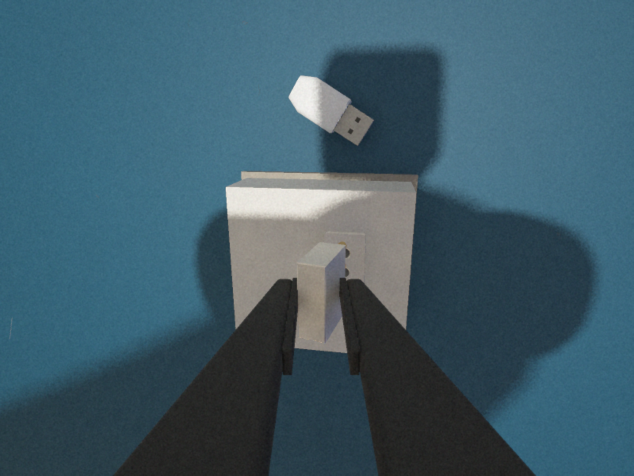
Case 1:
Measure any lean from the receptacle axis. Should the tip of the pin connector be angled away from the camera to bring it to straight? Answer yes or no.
yes

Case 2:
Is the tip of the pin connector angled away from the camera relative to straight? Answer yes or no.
no

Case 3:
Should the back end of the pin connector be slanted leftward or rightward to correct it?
It should be slanted rightward.

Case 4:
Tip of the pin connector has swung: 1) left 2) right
2

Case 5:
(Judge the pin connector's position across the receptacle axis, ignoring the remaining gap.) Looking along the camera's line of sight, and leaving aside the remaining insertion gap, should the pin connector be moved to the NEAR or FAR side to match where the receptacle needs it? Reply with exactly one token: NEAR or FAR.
FAR

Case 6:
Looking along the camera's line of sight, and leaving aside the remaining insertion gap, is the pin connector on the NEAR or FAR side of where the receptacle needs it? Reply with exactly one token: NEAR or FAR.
NEAR

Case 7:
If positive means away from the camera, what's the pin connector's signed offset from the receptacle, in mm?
-5 mm

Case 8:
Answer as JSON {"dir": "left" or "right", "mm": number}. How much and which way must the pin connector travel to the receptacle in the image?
{"dir": "right", "mm": 1}

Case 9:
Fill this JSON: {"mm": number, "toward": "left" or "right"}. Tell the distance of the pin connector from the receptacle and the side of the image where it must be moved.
{"mm": 1, "toward": "right"}
